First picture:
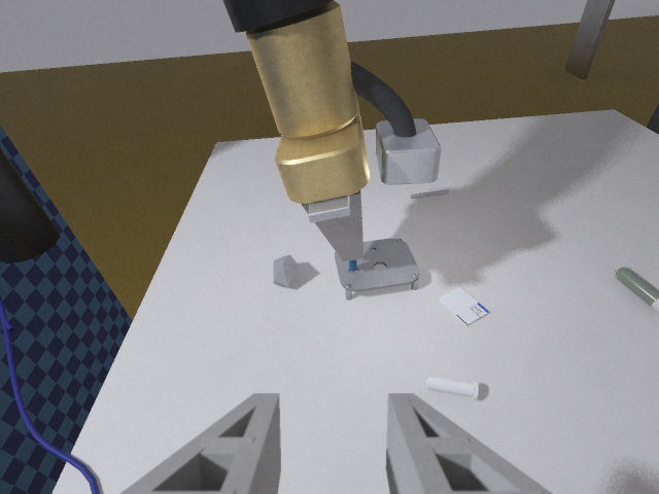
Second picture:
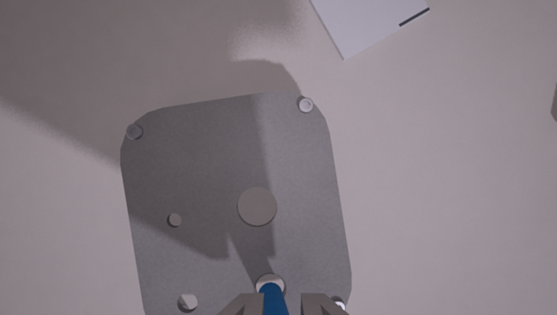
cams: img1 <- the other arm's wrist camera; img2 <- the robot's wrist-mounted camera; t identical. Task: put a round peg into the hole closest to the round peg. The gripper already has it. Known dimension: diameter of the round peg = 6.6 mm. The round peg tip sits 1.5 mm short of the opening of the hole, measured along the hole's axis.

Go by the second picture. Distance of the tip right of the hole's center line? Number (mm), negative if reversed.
0.0
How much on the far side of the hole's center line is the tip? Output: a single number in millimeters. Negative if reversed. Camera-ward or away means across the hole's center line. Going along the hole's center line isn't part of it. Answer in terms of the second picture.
0.7
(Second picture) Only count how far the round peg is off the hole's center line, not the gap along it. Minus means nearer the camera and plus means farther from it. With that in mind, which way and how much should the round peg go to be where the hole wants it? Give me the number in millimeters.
-0.7 mm
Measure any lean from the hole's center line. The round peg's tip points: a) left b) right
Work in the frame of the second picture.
a
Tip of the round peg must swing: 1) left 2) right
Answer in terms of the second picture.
2
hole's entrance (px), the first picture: (353, 270)
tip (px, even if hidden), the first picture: (352, 268)
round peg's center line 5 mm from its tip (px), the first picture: (352, 264)
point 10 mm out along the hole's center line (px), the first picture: (353, 261)
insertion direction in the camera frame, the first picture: [0.07, 0.76, 0.65]
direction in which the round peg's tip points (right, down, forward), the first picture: [0.04, 0.71, 0.71]
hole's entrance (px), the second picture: (270, 289)
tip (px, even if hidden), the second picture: (270, 293)
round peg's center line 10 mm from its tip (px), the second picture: (273, 309)
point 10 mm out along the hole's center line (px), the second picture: (270, 304)
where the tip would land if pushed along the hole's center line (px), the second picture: (270, 291)
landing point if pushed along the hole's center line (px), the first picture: (352, 270)
